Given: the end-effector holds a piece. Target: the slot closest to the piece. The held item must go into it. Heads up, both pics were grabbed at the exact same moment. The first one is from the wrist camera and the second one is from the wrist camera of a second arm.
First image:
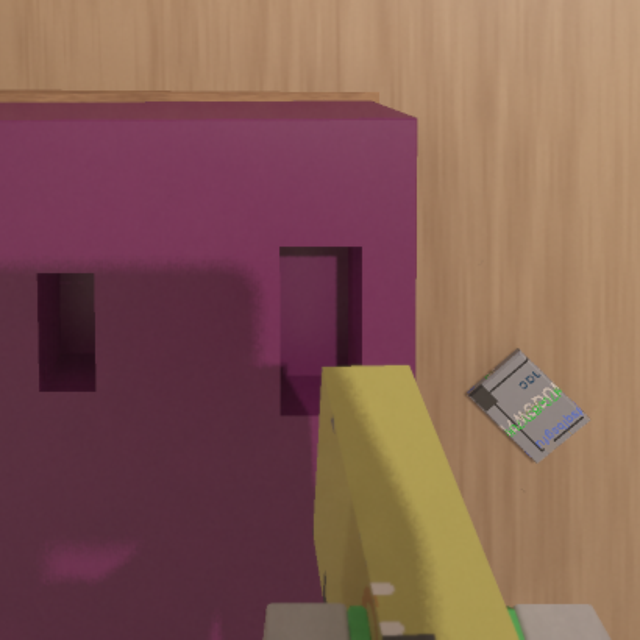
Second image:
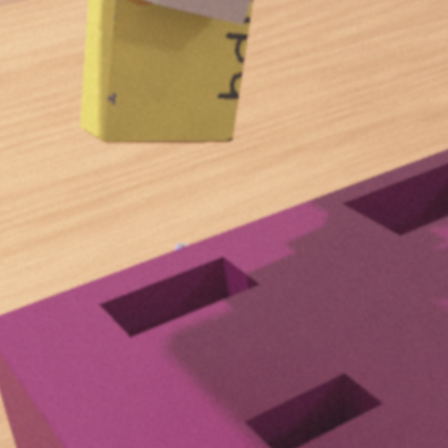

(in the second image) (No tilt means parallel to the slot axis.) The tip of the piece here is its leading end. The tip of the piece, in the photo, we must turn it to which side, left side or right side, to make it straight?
right

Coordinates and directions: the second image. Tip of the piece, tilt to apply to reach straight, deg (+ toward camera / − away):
-9°

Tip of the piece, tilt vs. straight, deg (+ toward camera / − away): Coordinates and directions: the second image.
9°

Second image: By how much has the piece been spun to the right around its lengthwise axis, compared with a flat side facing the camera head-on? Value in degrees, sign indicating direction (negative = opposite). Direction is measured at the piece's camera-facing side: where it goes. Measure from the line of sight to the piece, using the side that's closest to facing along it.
30

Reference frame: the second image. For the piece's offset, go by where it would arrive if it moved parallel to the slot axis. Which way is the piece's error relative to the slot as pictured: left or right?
Left

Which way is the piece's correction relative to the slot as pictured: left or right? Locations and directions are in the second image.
Right
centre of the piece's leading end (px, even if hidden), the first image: (357, 449)
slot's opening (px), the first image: (320, 331)
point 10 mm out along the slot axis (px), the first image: (327, 354)
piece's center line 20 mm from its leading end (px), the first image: (396, 601)
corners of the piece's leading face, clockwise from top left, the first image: (325, 367), (402, 365), (386, 523), (316, 526)
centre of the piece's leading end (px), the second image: (157, 136)
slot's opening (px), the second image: (179, 294)
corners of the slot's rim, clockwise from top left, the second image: (98, 304), (223, 256), (260, 284), (130, 337)
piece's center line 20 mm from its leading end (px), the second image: (168, 37)
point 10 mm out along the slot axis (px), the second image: (175, 258)
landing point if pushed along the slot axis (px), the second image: (176, 295)
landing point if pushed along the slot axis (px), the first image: (320, 327)
